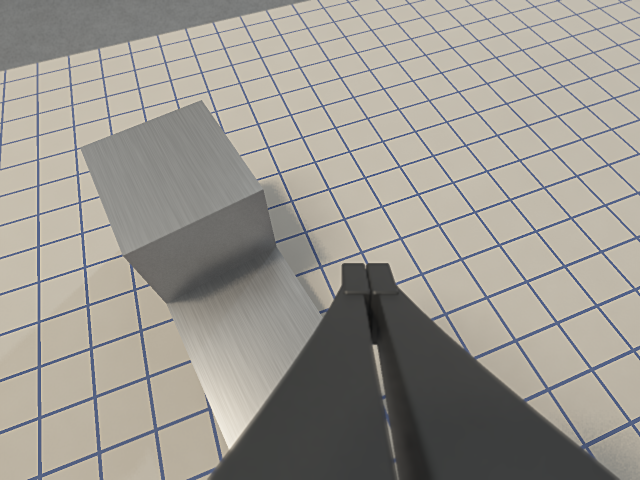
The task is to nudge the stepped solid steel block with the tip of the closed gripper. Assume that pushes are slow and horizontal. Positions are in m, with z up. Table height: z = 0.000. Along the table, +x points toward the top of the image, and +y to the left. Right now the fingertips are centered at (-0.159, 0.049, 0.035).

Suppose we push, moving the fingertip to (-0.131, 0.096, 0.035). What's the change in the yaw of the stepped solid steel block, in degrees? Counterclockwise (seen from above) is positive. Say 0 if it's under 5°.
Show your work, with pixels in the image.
The push goes from (364, 286) to (221, 212).
In the image, it goes mostly left.
The center of mass is at (212, 252). Projected to the push's height, it's at (200, 229).
The push's line passes above the center of mass.
Pushing left, above the center of mass, turns it counterclockwise.
Answer: 10

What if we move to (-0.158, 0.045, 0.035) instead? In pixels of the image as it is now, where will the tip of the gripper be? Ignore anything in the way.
(378, 284)
